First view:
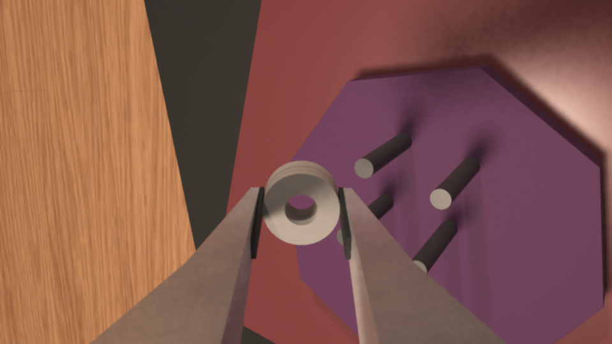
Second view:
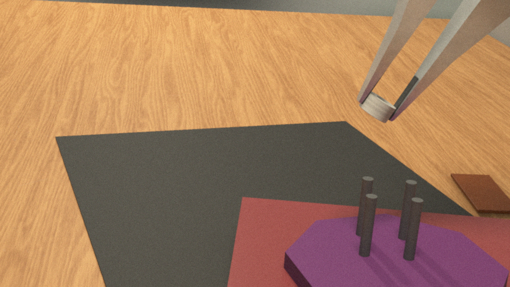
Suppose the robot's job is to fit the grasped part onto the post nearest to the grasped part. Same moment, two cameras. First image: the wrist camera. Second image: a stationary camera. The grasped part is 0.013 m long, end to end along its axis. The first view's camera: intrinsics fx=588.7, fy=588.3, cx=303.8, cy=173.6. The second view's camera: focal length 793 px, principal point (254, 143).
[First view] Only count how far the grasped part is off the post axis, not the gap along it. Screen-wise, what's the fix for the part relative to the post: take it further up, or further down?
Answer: Take it further down on the screen.
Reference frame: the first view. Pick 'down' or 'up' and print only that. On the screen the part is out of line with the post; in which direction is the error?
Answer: up
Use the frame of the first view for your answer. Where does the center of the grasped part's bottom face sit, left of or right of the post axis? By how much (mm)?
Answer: Left, 1.2 mm
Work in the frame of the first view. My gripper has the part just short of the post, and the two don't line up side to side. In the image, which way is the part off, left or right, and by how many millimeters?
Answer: Left, 1.2 mm
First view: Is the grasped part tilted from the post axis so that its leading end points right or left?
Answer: Left
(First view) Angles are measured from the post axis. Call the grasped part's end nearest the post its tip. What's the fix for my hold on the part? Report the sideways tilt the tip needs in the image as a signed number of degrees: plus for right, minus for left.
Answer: 29°
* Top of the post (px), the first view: (363, 168)
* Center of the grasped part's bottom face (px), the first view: (301, 194)
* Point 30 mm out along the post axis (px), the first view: (329, 191)
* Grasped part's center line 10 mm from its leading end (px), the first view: (301, 206)
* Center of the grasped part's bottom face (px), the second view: (372, 114)
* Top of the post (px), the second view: (368, 178)
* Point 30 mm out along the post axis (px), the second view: (372, 140)
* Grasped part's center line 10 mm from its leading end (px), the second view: (380, 102)
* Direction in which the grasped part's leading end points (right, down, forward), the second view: [-0.53, 0.81, 0.24]
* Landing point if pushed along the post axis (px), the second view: (364, 176)
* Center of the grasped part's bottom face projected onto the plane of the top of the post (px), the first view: (361, 156)
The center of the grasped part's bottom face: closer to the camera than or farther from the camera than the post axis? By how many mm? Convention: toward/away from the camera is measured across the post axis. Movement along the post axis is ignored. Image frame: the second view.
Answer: Farther, 4.0 mm
